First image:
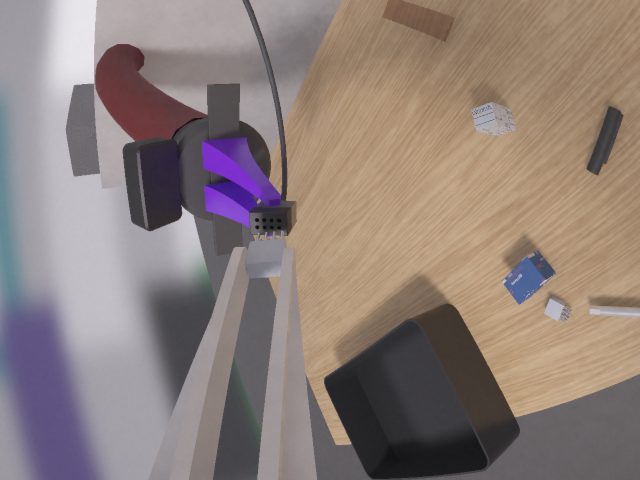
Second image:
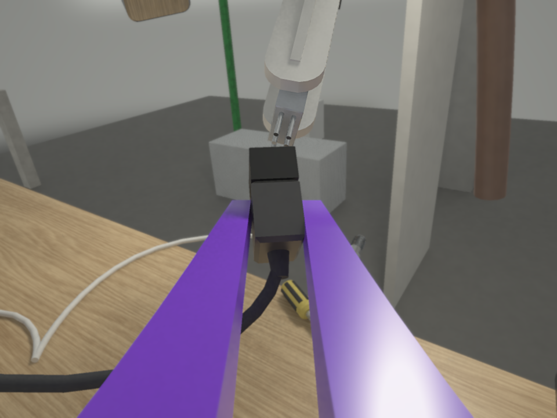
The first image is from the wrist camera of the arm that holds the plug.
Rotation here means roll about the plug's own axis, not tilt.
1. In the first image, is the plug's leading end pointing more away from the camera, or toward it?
Away
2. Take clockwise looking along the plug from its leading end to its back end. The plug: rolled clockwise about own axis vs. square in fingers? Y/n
Yes
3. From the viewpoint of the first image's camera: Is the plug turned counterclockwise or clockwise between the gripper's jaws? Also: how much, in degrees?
Counterclockwise, 6°
